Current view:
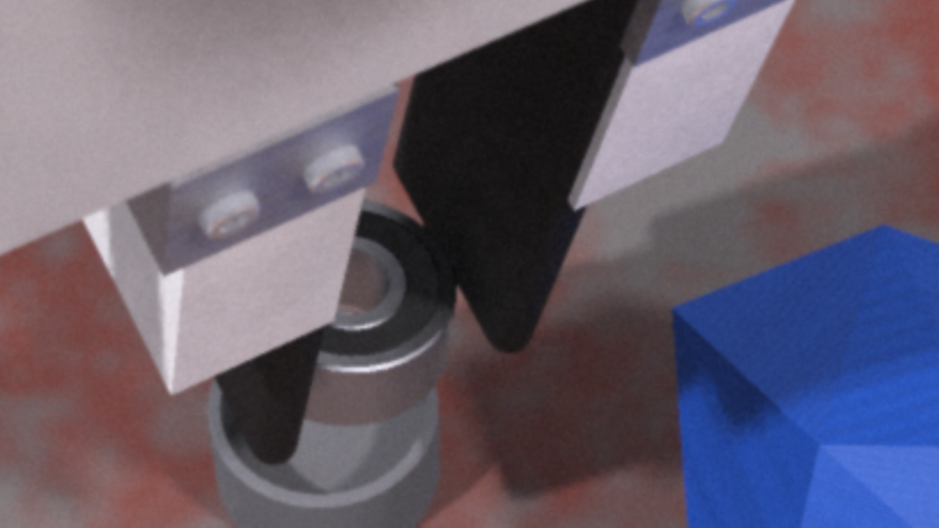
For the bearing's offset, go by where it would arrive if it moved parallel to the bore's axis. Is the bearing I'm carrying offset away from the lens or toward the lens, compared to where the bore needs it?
It's offset toward the lens.

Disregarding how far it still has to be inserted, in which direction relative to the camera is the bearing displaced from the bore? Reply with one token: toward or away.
toward

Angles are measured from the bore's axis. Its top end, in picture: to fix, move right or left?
left

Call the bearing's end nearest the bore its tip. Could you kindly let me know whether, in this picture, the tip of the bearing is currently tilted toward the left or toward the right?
The tip is tilted toward the left.

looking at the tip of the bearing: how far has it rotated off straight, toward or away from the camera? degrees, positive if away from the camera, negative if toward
-2.8°

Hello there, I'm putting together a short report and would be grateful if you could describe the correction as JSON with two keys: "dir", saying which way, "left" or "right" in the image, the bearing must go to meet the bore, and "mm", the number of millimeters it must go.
{"dir": "left", "mm": 2.4}
